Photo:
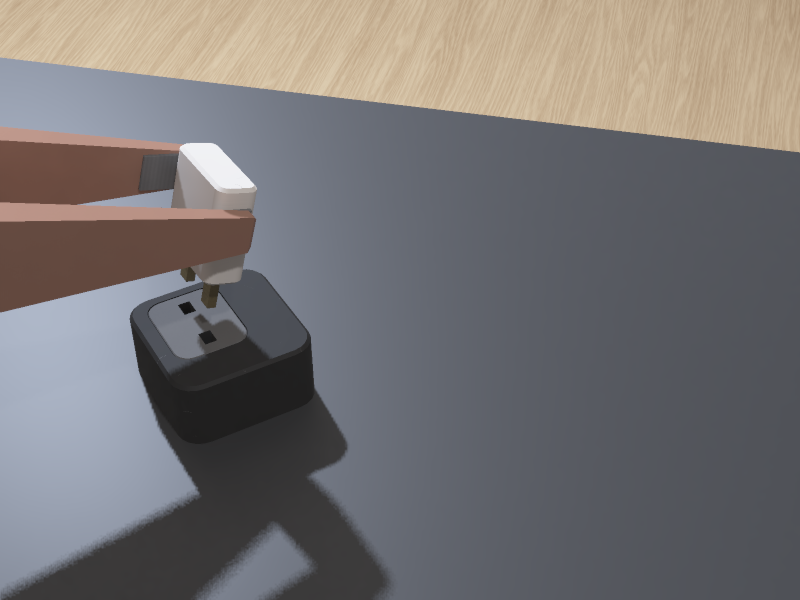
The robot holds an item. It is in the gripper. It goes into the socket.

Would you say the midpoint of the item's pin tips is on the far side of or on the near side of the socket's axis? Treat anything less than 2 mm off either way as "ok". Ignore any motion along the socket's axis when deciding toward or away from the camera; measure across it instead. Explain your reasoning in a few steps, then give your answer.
Bottom at (197, 291), socket at (197, 322)
Gap along the axis ≈ 12.3 mm
Pushed straight in, it lands at (200, 314)
Its miss has a component of 7.7 px to the far side
Scale that way ≈ 1.51 px/mm
Offset = 7.7 / 1.51 = 5.1 mm
Answer: far side
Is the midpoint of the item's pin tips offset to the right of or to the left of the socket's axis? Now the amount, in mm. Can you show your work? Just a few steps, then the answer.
Bottom at (197, 291), socket at (197, 322)
Gap along the axis ≈ 12.3 mm
Pushed straight in, it lands at (200, 314)
Its miss has a component of 4.5 px right
Scale that way ≈ 2.4 px/mm
Offset = 4.5 / 2.4 = 1.9 mm
Answer: 1.9 mm right
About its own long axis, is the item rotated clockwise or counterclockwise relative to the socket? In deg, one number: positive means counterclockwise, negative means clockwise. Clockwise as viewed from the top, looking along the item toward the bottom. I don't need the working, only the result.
0
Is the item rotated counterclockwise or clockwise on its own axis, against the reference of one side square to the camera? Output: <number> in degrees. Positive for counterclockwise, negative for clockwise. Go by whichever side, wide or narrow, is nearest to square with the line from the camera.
+28
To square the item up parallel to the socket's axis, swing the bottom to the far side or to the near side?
far side
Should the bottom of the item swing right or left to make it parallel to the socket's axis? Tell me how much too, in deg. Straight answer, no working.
15° right
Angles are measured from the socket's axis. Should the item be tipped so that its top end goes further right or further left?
left
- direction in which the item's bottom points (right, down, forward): [-0.21, 0.86, 0.47]
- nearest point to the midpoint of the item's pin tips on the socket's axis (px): (194, 299)
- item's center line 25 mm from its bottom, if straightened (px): (191, 243)
